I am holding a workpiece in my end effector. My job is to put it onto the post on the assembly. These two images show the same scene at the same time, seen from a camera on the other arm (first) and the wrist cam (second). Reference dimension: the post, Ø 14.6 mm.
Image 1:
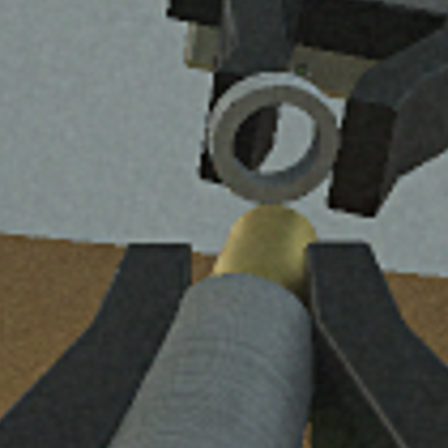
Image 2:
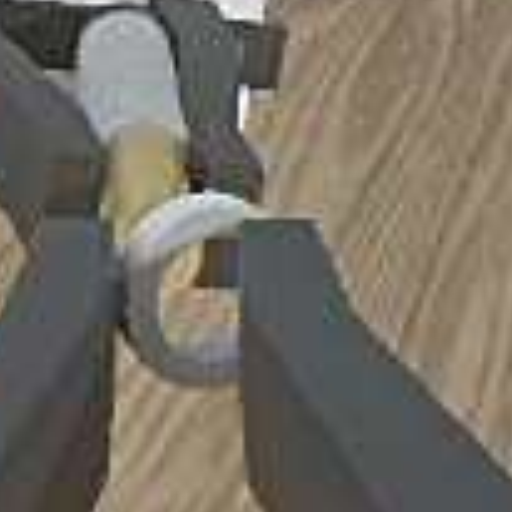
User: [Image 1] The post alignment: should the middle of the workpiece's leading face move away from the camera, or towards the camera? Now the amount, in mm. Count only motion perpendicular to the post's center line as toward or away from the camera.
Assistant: away, 7 mm
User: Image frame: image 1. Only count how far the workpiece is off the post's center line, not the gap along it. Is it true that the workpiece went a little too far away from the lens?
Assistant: No
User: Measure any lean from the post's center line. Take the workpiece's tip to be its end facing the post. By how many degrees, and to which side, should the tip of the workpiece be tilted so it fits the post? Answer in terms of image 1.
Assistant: 18° to the left
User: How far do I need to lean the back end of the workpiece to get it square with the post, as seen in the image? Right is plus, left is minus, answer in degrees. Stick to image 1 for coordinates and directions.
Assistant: 18°
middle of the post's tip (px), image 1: (273, 248)
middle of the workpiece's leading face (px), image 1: (276, 145)
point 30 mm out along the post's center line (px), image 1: (294, 185)
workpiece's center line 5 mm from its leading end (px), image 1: (271, 135)
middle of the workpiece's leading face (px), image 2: (198, 282)
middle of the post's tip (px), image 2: (152, 253)
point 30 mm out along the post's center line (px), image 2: (165, 345)
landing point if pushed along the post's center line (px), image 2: (181, 204)
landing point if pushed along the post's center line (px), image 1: (254, 199)
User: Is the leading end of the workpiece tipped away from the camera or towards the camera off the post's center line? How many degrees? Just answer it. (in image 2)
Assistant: away, 1°
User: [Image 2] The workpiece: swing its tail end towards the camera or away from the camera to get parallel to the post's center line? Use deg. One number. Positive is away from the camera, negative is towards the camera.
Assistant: +1
